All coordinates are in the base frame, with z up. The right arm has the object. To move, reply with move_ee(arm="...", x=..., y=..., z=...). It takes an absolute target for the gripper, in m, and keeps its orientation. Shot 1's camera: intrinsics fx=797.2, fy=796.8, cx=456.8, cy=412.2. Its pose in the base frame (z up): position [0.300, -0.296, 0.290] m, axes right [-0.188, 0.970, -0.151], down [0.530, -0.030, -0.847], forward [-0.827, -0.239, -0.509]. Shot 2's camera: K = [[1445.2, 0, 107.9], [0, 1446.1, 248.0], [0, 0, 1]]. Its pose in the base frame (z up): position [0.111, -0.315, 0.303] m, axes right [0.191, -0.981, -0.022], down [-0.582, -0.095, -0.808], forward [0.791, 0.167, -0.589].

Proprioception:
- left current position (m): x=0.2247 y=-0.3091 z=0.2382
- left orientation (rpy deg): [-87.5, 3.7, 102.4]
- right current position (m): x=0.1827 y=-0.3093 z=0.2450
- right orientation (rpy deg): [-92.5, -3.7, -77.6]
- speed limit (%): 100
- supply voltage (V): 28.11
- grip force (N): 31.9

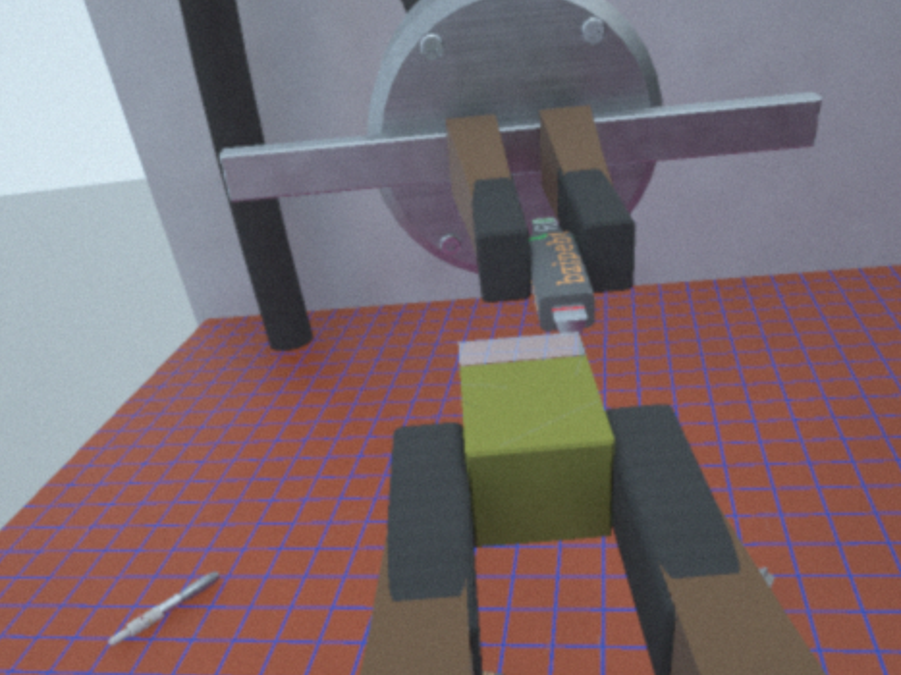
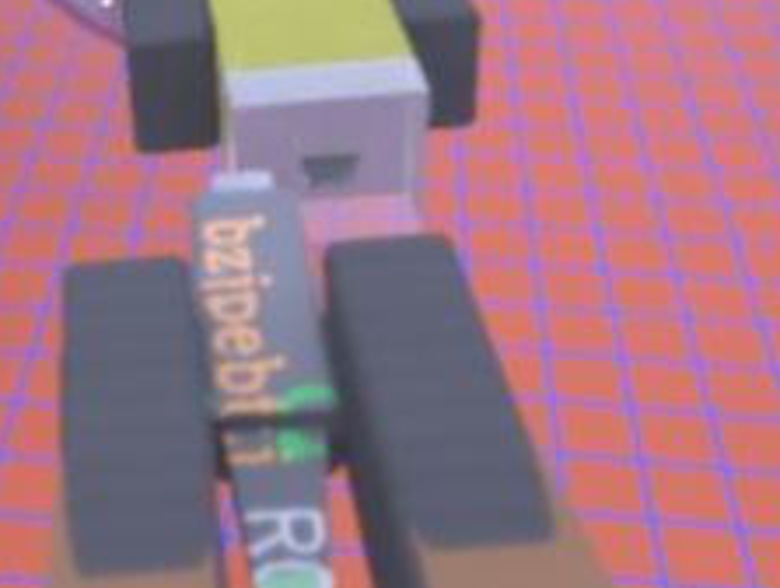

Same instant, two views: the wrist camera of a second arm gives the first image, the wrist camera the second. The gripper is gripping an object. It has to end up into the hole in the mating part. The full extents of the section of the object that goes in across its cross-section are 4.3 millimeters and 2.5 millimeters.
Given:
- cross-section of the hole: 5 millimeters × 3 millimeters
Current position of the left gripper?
x=0.2247 y=-0.3091 z=0.2382
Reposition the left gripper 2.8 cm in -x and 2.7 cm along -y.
move_ee(arm="left", x=0.1967, y=-0.3361, z=0.2382)
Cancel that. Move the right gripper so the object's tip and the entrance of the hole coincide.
move_ee(arm="right", x=0.1909, y=-0.3156, z=0.2416)
